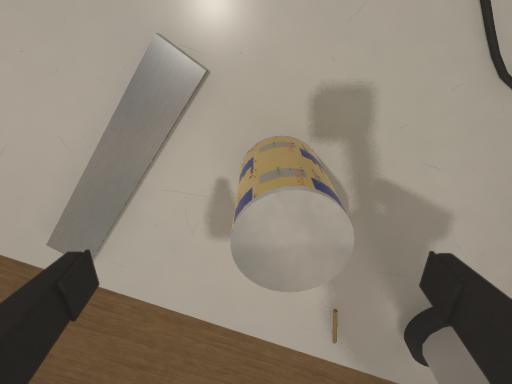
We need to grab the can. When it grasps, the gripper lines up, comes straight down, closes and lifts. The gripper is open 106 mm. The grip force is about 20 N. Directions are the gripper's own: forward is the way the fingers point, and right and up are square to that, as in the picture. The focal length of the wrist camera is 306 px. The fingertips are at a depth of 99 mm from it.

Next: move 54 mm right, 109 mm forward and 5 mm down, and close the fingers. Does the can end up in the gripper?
No.

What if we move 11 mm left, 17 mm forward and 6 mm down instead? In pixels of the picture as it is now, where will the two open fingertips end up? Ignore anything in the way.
[91, 249] and [369, 250]

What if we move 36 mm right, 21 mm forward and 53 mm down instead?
[220, 330] and [451, 331]

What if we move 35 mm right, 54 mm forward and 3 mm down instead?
[221, 198] and [439, 199]

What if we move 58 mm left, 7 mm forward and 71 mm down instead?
[8, 381] and [246, 383]

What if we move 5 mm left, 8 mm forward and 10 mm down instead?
[100, 274] and [392, 275]
